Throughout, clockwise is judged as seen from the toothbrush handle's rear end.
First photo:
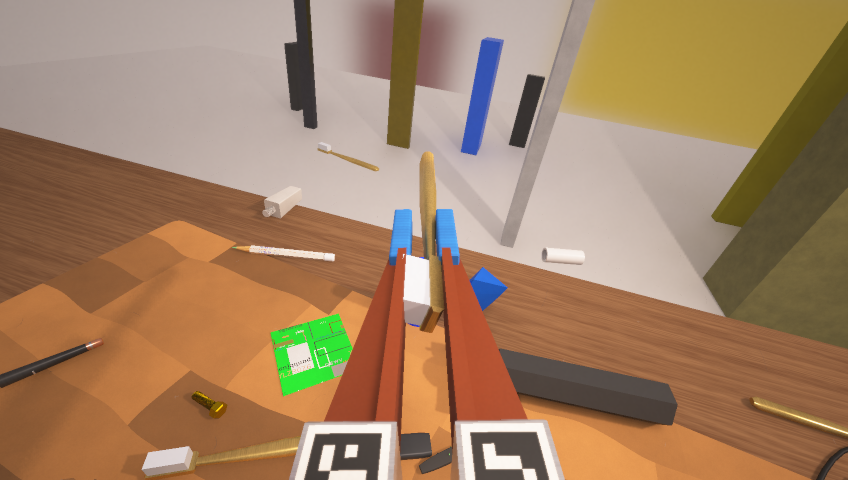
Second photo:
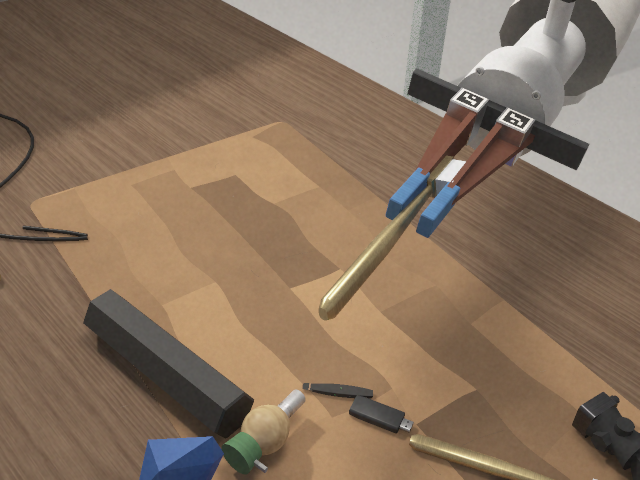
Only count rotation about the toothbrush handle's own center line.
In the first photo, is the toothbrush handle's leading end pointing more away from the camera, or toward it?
Away
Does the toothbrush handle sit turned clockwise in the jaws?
Yes
